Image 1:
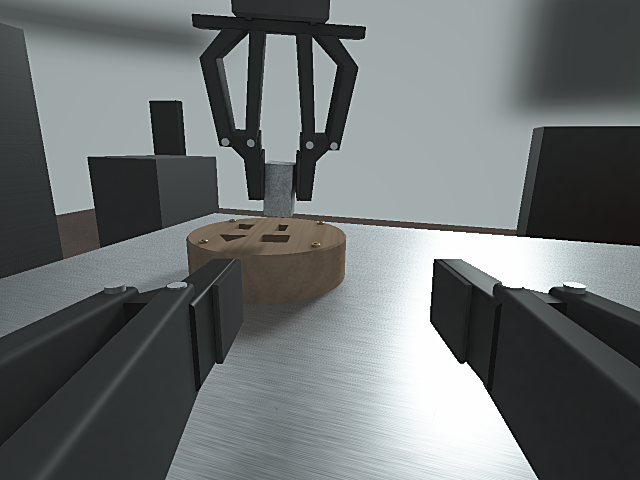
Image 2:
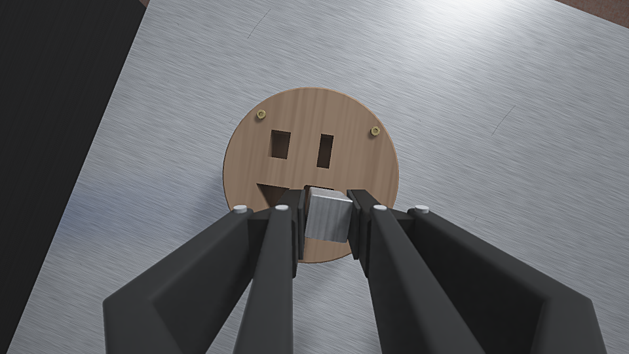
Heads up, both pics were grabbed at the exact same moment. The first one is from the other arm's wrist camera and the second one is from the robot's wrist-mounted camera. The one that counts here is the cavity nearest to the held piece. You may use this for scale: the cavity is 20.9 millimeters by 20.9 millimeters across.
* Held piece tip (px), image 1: [279, 213]
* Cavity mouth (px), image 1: [274, 238]
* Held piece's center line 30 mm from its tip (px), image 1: [280, 170]
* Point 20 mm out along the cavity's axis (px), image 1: [274, 210]
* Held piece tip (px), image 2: [323, 205]
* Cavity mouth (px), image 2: [317, 202]
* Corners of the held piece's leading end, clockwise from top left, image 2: [309, 186], [342, 191], [336, 223], [304, 218]
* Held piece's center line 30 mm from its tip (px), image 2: [327, 216]
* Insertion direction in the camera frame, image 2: [0.02, 0.01, 1.00]
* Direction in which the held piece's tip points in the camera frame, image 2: [-0.03, -0.06, 1.00]
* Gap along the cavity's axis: 18 mm
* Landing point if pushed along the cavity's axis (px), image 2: [322, 202]
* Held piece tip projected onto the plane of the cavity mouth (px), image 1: [279, 238]

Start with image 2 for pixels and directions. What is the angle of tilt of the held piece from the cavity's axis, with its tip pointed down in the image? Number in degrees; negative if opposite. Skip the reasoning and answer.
-4

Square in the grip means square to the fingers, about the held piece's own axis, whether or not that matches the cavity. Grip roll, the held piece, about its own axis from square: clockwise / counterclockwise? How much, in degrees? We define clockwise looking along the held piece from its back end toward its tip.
Clockwise, 9 deg
